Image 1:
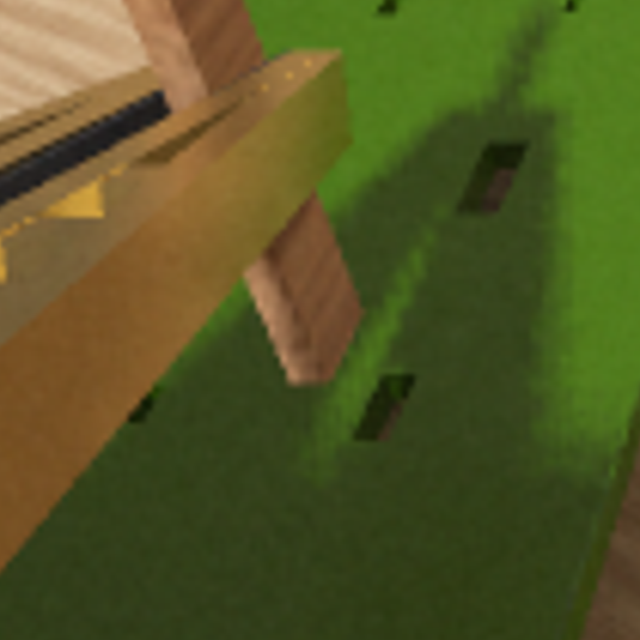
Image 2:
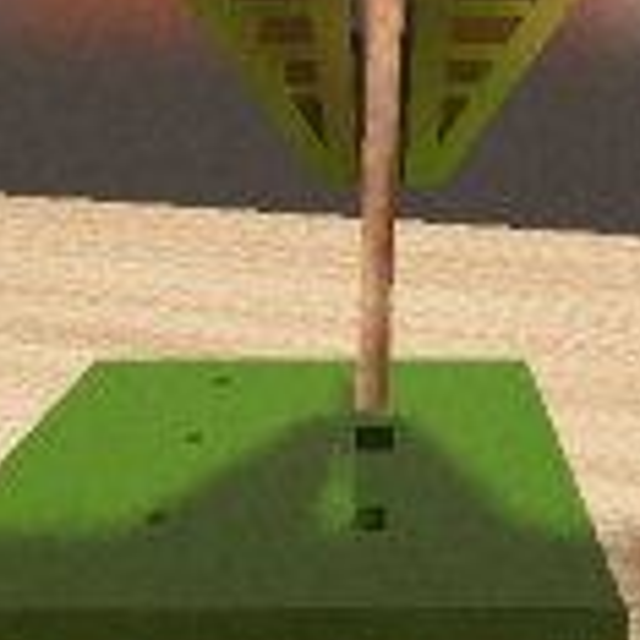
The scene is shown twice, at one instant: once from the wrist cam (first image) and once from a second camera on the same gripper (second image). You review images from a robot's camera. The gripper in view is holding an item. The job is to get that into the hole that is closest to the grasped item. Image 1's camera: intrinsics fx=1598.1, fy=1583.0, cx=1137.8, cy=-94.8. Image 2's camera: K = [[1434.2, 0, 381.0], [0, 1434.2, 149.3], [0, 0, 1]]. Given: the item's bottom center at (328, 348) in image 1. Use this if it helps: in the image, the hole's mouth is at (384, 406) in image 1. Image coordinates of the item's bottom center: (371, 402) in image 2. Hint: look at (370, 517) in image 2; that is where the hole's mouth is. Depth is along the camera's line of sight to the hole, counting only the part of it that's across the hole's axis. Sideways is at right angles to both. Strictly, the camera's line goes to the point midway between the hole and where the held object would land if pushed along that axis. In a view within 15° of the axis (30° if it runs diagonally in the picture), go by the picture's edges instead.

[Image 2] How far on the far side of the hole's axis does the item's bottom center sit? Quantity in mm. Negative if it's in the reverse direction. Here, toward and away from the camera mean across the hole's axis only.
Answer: -3.8
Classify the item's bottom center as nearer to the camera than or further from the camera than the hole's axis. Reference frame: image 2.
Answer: Nearer
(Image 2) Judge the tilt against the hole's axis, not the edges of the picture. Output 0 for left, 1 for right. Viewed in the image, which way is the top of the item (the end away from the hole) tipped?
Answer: 1
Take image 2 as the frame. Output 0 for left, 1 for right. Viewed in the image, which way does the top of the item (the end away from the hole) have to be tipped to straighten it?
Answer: 0
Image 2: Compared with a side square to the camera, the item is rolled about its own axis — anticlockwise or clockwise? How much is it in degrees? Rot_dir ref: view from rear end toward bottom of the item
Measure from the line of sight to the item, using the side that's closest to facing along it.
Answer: Can't tell exactly from this view: somewhere between 26 degrees clockwise and 9 degrees anticlockwise. I'd look again from closer, or from another side.
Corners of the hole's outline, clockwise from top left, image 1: (383, 373), (418, 373), (387, 442), (350, 441)
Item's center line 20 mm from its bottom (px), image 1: (263, 189)
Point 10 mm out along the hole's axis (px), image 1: (354, 338)
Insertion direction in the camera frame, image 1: [0.00, 0.81, 0.59]
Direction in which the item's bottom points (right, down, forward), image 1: [-0.04, 0.81, 0.59]
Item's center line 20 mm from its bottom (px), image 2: (378, 208)
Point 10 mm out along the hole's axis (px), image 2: (370, 424)
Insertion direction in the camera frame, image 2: [0.00, 1.00, 0.08]
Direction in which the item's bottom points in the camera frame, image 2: [-0.04, 1.00, 0.08]
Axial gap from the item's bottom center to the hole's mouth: 13.4 mm
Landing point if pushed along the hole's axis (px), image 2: (372, 529)
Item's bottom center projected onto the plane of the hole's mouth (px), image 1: (371, 440)
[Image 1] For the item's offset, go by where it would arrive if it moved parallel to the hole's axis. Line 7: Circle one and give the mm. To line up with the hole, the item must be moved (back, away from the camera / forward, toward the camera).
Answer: Back, away from the camera, 3.1 mm
